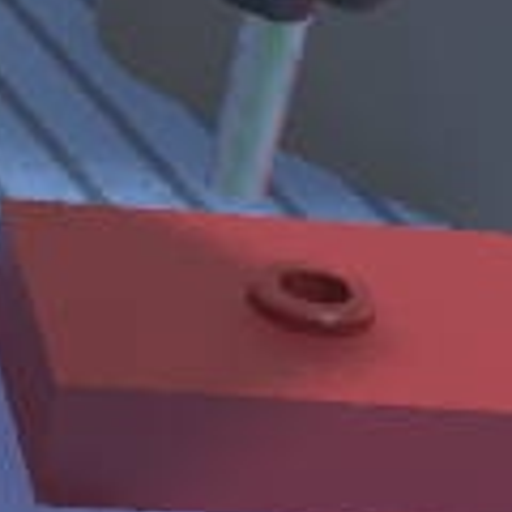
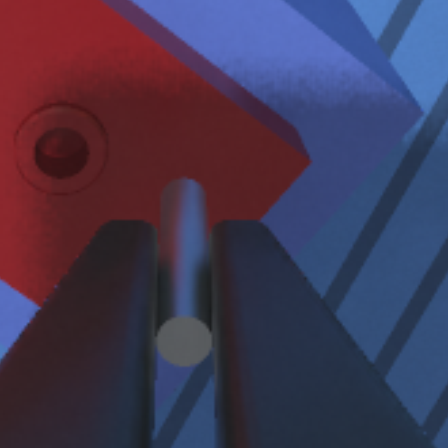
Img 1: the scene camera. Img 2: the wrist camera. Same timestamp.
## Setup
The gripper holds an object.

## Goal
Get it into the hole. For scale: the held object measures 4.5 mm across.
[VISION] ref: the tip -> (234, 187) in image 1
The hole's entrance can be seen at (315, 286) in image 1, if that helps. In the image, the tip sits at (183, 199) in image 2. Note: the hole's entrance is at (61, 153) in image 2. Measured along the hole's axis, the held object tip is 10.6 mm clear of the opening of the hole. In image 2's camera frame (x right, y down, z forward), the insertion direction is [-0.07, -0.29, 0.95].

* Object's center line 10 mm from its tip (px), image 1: (266, 58)
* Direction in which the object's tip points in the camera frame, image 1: [-0.22, 0.94, 0.27]
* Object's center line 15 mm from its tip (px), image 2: (183, 268)
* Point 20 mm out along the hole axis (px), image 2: (67, 236)
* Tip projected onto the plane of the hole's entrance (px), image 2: (173, 157)
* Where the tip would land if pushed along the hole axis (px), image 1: (210, 319)
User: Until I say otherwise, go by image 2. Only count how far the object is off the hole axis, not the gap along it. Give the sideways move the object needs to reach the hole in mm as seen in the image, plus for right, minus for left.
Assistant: -11.2 mm
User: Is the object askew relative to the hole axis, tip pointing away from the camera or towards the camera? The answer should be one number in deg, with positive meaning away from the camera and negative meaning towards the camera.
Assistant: 1
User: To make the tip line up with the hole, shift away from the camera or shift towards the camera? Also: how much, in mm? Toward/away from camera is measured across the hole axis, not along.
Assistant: 2.5 mm towards
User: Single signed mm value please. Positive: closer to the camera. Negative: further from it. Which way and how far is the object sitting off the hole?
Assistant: -2.5
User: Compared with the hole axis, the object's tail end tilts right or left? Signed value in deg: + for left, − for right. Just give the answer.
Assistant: 6
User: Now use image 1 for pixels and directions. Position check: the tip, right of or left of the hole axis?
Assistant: Left
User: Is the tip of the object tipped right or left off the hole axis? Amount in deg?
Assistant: 3 degrees left
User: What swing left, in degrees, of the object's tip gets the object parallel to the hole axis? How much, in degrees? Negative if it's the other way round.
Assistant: -3
